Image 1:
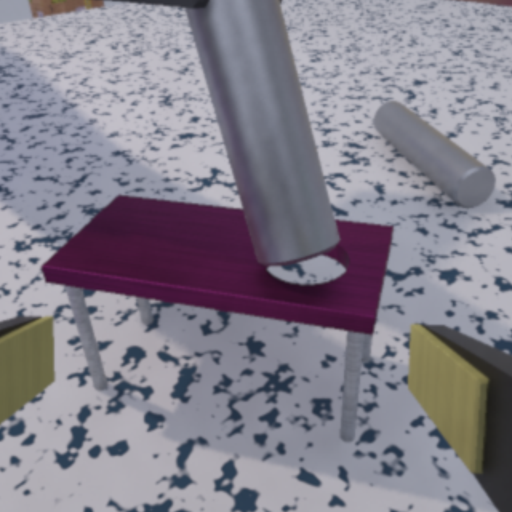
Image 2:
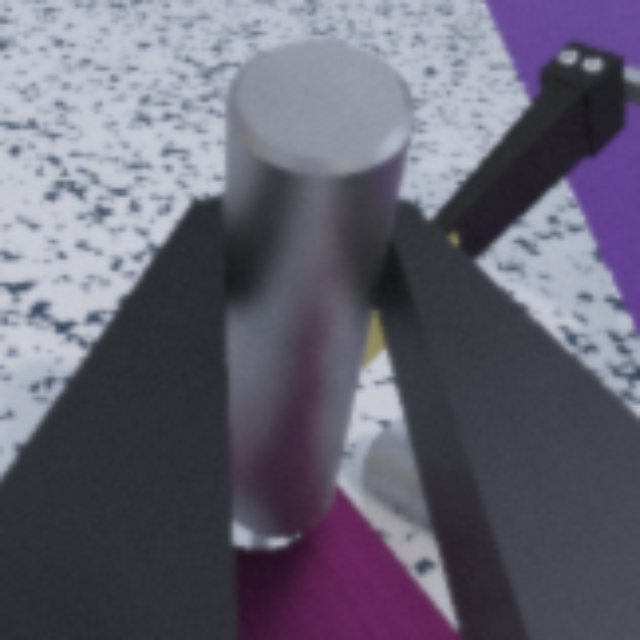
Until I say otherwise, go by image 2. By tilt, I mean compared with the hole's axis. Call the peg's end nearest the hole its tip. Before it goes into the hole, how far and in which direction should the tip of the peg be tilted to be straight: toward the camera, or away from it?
25.4° toward the camera
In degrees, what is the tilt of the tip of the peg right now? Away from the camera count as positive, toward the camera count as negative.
+25.4°
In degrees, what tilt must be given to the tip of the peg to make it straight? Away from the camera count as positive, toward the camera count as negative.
-25.4°
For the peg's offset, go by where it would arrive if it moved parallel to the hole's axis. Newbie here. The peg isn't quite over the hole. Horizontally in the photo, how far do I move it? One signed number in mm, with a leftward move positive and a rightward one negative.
+4.8 mm
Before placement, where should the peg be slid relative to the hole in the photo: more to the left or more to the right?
It should be slid more to the left.
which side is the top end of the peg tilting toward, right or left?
left
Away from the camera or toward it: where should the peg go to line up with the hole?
Toward it
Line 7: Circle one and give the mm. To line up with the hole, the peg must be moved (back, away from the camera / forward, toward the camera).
Forward, toward the camera, 2.1 mm
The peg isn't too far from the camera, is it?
Yes, it is.
